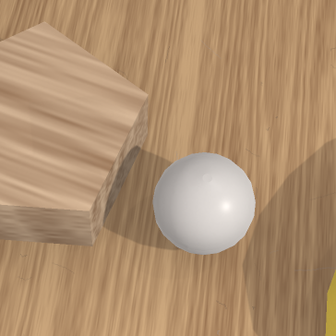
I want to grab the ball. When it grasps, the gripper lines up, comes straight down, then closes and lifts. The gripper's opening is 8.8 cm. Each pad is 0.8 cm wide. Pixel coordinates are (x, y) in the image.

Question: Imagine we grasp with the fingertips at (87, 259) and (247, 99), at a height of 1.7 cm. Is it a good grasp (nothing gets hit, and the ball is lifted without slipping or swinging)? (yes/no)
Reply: no
